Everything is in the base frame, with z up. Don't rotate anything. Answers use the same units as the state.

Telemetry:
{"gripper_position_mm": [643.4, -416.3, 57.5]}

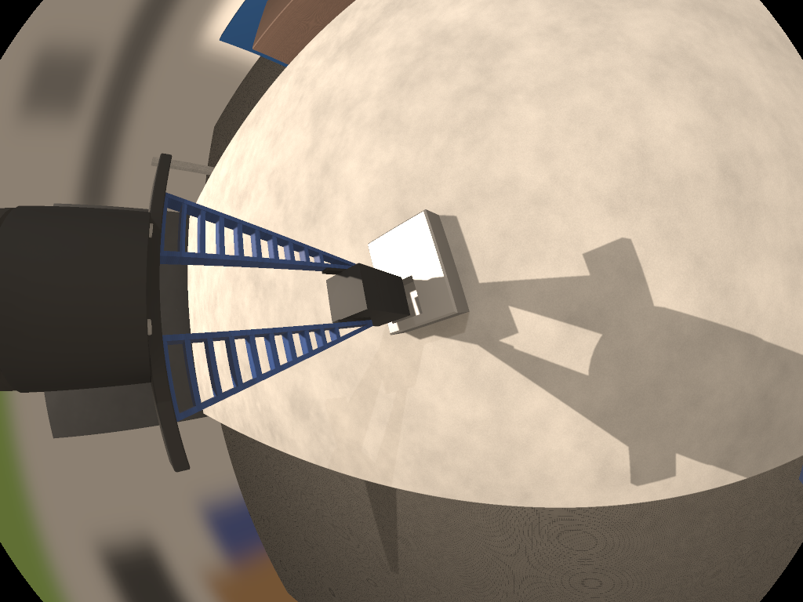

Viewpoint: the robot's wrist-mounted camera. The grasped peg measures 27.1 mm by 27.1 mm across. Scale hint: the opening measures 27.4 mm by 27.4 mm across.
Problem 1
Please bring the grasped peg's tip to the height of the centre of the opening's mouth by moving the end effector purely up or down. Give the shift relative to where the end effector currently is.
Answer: [0.0, 0.0, -8.8]
